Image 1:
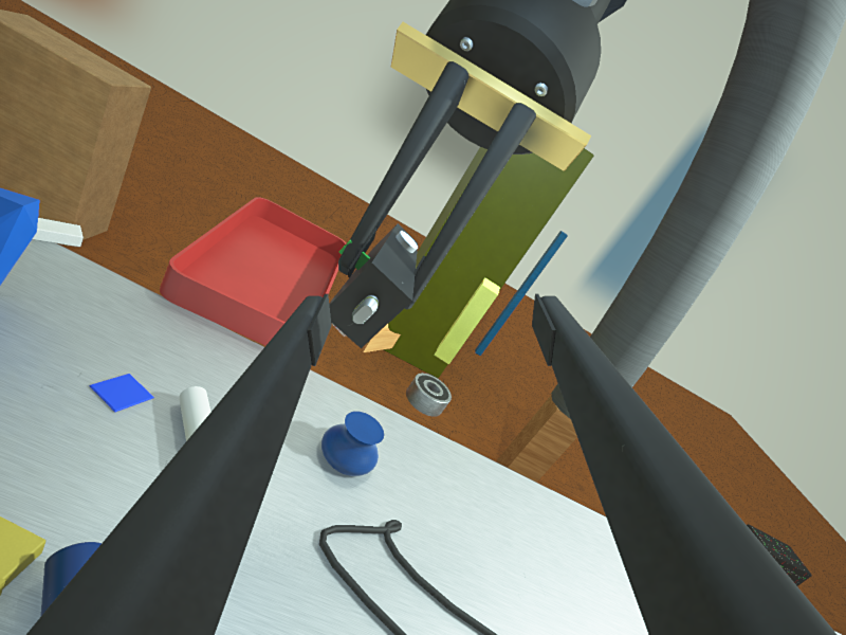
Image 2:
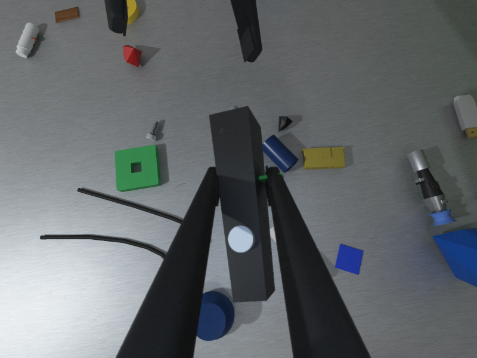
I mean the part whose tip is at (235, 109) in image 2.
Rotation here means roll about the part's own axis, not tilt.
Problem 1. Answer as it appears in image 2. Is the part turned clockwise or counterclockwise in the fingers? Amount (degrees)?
16° counterclockwise
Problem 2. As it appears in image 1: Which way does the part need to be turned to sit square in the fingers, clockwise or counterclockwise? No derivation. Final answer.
counterclockwise
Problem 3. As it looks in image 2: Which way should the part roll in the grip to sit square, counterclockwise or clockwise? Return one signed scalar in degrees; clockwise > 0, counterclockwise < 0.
16
